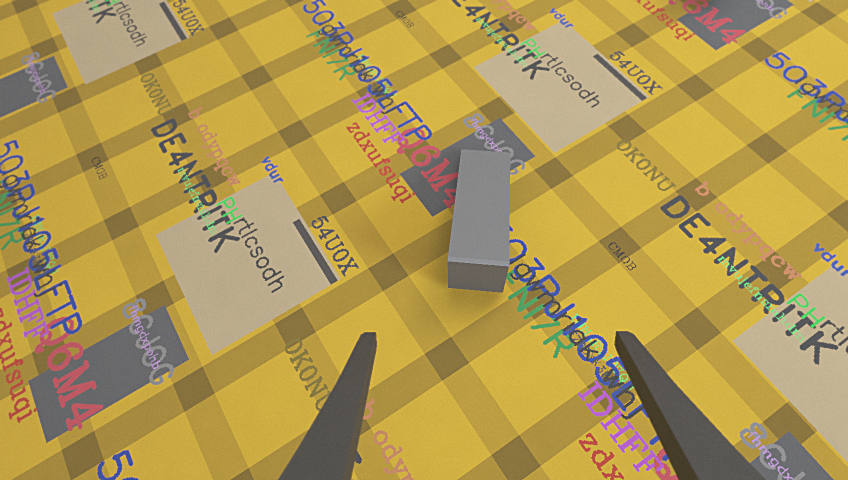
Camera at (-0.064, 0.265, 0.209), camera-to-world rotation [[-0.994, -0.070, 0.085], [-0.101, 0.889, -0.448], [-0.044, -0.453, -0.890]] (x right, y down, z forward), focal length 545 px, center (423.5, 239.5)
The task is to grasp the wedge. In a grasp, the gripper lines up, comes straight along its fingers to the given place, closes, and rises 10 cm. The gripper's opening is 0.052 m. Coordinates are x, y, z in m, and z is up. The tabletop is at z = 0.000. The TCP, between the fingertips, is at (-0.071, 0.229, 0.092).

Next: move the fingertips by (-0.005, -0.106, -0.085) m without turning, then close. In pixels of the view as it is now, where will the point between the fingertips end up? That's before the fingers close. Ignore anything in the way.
(502, 164)

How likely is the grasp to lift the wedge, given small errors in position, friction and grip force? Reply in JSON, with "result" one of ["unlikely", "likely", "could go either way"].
{"result": "could go either way"}

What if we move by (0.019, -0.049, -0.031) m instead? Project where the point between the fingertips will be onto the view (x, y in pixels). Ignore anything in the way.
(434, 209)

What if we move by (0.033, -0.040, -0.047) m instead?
(389, 254)

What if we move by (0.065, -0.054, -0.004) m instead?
(269, 135)

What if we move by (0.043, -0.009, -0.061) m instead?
(353, 354)

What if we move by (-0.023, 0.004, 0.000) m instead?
(600, 365)
